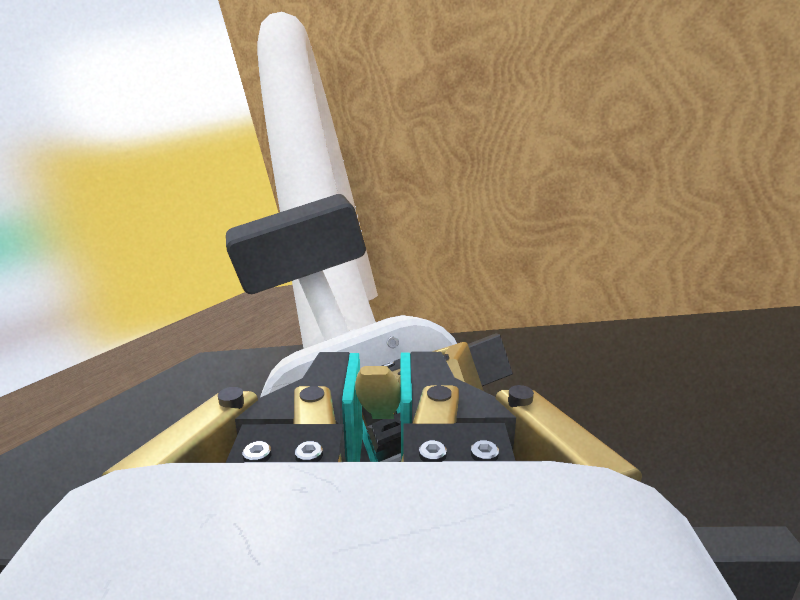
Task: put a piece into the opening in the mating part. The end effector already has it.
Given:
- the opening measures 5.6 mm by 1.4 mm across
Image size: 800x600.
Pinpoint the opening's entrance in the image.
(390, 426)

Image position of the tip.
(383, 417)

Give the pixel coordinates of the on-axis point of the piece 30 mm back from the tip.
(375, 375)

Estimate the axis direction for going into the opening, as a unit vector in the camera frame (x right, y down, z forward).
[0.01, 0.44, 0.90]

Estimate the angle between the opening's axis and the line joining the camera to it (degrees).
13 deg

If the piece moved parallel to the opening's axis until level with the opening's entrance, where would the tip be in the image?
(386, 439)

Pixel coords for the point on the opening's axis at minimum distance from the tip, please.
(387, 402)

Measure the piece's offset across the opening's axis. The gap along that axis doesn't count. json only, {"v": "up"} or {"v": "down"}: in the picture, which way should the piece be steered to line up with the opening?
{"v": "up"}

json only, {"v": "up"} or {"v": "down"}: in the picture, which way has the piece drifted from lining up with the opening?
{"v": "down"}

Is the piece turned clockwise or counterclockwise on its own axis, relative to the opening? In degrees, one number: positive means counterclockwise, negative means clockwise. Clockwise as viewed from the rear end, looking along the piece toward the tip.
-22

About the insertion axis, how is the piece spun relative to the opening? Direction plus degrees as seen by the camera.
CW 22°

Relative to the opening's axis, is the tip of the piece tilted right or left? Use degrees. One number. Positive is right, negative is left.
+1

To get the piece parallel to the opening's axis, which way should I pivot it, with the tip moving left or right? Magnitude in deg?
left, 1 deg

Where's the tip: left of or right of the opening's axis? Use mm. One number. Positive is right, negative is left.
-1.0

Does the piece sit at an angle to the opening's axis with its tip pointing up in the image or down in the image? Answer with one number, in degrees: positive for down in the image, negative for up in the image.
+1

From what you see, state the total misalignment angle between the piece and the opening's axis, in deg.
1 deg
